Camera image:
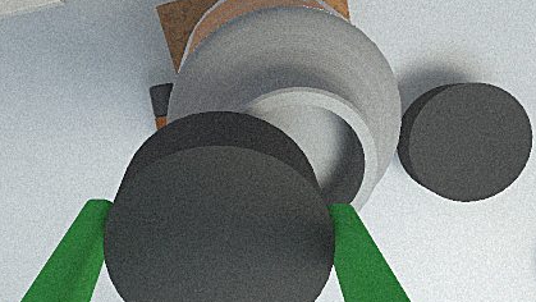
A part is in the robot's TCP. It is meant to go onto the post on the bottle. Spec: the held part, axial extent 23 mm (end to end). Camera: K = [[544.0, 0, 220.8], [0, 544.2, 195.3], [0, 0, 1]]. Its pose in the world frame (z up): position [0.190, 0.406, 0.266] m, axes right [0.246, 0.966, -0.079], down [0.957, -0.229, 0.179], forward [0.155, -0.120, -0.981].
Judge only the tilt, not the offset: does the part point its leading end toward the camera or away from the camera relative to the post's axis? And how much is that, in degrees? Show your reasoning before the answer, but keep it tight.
If it were straight, the part would be seen about 27° from end-on
It's seen about 27° from end-on
Its tail end leans 27 - 27 = 0°
Answer: 0°

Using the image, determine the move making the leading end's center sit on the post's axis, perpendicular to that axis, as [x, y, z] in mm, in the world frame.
[-0.1, 20.9, 0.0]

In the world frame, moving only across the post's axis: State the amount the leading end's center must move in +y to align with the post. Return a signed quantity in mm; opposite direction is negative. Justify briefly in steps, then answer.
Move right ≈ 20.7 mm, along [0.11, 0.99, -0.03]
Move away from the camera ≈ -2.6 mm, along [0.95, -0.12, -0.28]
y: 20.7 × 0.99 + -2.6 × -0.12 = 20.8 mm
Answer: +20.8

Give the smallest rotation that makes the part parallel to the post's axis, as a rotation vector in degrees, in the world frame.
[0, 0, 0]

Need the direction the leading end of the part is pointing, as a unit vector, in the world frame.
[-0.28, 0.00, -0.96]

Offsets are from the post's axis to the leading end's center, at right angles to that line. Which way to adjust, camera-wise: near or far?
Near.

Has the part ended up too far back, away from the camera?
Yes
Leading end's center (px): (219, 205)
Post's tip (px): (295, 171)
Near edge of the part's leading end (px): (204, 111)
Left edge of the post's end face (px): (215, 181)
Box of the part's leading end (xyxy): [121, 111, 318, 286]
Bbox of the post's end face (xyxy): [215, 92, 377, 240]
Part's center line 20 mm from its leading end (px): (219, 246)
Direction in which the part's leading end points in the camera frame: [0.00, -0.44, 0.90]
